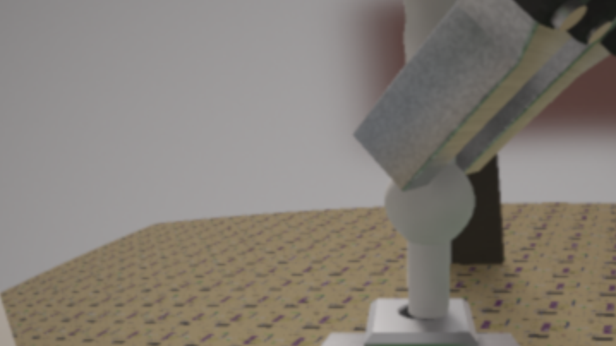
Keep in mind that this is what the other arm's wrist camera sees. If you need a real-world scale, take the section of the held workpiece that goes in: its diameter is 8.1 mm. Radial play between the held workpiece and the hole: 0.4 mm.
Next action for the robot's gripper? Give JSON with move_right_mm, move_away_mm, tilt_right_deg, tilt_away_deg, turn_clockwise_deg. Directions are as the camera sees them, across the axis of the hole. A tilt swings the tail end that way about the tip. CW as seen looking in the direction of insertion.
{"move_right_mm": -1.3, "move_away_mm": 0.7, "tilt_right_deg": 0, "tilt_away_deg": 0, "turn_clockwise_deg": 0}
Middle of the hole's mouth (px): (421, 310)
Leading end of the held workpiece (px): (428, 311)
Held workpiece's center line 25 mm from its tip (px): (429, 186)
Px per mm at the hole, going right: 5.0
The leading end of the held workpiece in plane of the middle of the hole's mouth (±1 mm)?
Yes
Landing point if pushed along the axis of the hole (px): (428, 312)
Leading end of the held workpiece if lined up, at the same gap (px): (421, 310)
